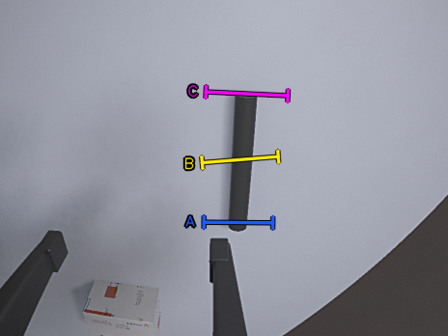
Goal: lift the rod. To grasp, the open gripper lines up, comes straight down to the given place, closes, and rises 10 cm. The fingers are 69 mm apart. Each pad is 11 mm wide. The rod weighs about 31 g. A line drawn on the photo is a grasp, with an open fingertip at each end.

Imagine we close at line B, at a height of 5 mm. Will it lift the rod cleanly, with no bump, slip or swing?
Yes.
